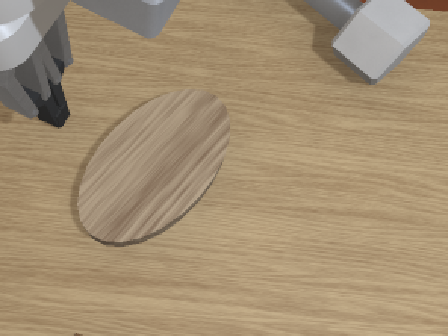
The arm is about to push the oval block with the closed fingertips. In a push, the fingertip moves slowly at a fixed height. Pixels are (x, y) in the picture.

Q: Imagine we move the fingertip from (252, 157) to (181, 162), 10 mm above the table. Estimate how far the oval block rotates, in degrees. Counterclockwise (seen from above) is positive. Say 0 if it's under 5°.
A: 0
